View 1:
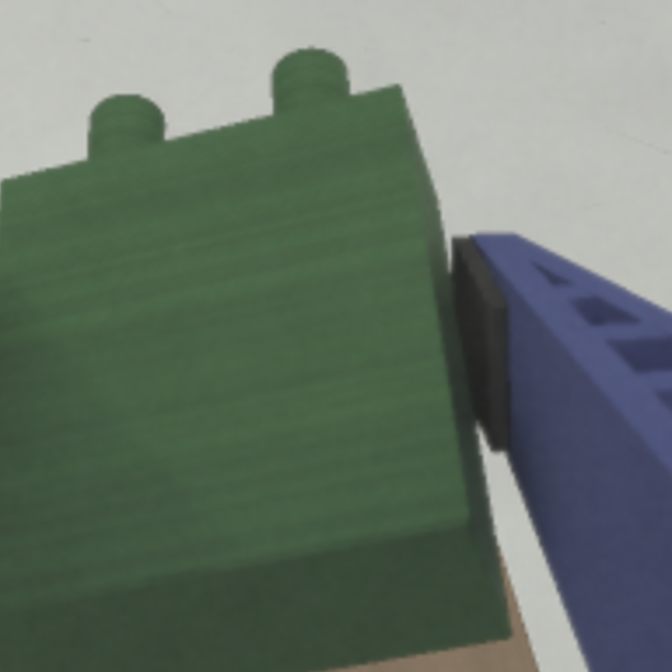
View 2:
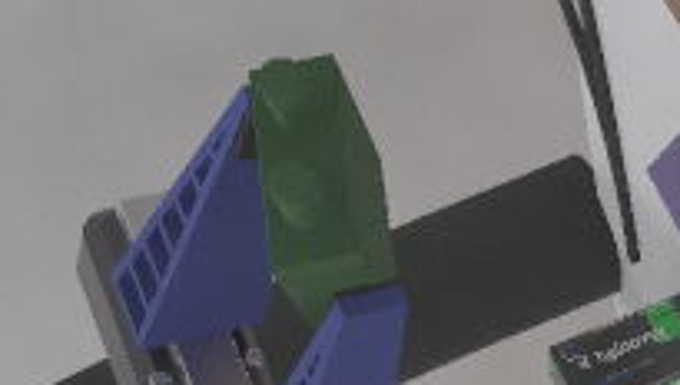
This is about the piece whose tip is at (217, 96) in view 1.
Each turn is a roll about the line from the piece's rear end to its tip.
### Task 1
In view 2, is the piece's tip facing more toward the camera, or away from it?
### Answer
Toward
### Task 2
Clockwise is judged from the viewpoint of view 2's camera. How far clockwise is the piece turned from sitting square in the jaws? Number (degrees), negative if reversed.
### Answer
16
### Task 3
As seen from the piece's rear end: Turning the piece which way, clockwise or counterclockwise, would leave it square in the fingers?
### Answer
Clockwise
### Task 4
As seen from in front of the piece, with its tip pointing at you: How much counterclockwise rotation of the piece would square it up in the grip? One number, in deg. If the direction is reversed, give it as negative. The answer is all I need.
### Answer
16
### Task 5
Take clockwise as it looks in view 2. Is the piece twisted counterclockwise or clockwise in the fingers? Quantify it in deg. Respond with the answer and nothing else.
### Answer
16° clockwise
